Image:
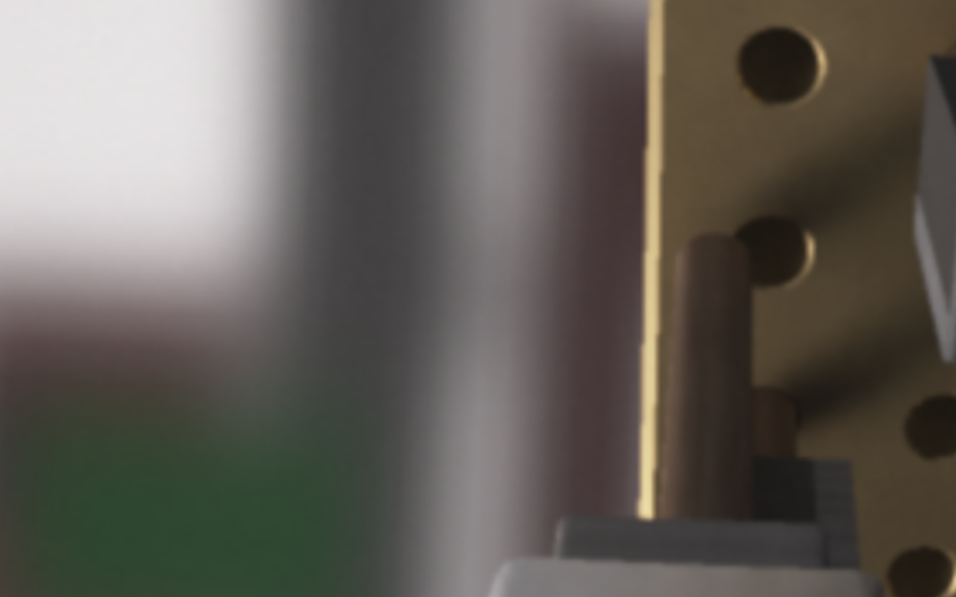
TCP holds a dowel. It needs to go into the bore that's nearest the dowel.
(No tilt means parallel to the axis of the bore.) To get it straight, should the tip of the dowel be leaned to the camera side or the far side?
Lean it 9.1° to the far side.

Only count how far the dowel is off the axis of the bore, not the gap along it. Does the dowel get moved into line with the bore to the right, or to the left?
right
